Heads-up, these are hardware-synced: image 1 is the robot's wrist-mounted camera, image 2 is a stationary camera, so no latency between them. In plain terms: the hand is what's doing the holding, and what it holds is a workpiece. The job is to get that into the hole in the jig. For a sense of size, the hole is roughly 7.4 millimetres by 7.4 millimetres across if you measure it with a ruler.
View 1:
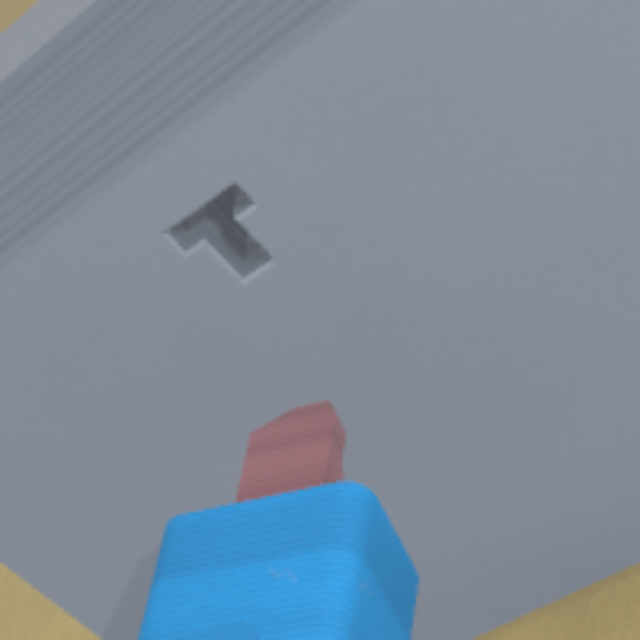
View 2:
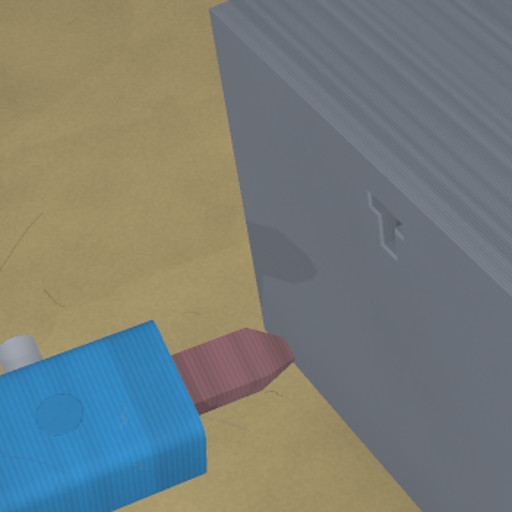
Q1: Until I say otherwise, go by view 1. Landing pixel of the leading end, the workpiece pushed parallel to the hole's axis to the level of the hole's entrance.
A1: [324, 271]
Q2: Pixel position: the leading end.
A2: [318, 417]
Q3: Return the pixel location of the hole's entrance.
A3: [229, 242]
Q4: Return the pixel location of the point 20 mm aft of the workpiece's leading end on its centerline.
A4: [280, 618]
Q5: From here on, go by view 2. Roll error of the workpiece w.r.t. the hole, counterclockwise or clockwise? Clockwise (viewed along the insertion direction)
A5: Clockwise
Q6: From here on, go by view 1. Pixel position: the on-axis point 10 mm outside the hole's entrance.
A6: [222, 322]
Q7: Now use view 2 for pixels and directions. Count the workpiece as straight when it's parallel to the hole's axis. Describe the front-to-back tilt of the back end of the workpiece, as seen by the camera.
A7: Leaning away from the camera
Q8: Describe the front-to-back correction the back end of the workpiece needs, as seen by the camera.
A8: Leaning toward the camera
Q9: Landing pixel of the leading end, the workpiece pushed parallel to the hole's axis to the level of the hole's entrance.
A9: [410, 290]
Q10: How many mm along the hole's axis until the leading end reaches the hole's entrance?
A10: 17.6 mm
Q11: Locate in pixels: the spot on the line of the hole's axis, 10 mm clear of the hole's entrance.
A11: [318, 264]
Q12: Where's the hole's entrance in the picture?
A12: [386, 230]
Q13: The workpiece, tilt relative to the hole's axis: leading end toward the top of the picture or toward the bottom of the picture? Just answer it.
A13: Down
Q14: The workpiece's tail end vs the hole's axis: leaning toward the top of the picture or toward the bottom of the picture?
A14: Up
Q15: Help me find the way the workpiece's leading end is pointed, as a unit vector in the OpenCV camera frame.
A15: [0.87, -0.31, 0.39]
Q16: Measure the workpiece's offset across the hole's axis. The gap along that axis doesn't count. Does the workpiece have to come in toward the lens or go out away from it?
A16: in
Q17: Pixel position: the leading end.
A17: [289, 353]
